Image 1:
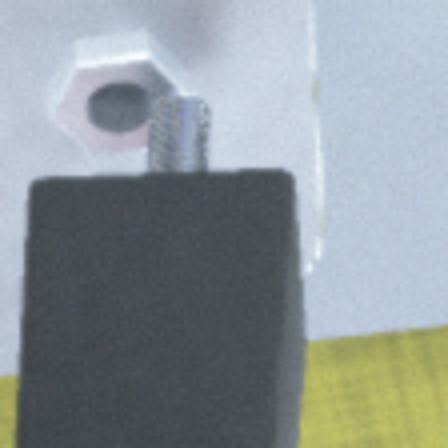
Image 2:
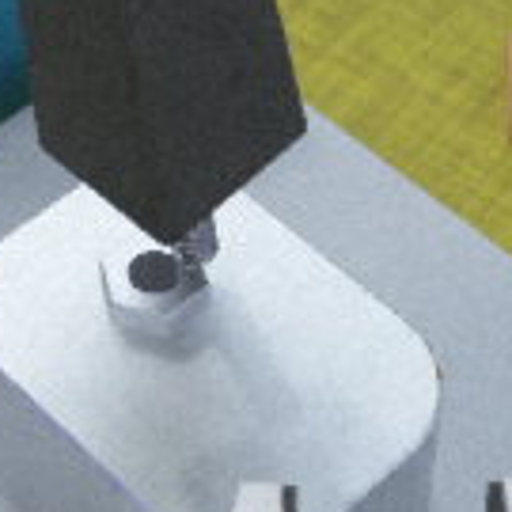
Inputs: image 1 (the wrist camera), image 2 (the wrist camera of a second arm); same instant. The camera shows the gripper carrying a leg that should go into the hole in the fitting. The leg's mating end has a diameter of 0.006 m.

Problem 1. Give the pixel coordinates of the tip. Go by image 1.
(181, 112)
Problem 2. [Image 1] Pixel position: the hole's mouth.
(119, 107)
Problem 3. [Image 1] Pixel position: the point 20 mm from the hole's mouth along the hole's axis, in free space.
(134, 256)
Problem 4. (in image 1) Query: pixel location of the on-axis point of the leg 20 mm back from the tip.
(171, 256)
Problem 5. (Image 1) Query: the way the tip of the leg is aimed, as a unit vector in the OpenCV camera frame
[0.14, -0.69, 0.71]
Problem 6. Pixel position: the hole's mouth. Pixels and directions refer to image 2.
(154, 272)
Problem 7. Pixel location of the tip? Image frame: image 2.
(195, 248)
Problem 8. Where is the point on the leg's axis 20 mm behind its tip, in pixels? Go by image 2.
(174, 143)
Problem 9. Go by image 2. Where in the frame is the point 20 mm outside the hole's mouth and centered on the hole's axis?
(151, 159)
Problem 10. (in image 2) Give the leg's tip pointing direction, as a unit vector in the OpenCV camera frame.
[0.12, 0.73, 0.67]
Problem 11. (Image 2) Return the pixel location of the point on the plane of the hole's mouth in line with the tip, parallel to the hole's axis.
(195, 251)
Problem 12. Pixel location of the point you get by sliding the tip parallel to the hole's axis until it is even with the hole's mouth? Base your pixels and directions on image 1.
(180, 108)
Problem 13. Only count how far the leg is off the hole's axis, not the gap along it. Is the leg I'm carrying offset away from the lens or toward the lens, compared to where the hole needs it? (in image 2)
It's offset away from the lens.
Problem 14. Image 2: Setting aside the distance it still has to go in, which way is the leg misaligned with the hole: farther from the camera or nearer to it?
Farther
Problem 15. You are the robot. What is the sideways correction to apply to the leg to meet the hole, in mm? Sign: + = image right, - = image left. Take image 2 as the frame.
-5.0 mm
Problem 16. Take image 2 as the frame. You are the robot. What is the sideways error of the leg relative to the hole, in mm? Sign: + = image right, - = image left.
+5.0 mm
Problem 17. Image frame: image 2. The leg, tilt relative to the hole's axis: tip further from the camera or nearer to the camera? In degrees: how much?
Further, 3 degrees
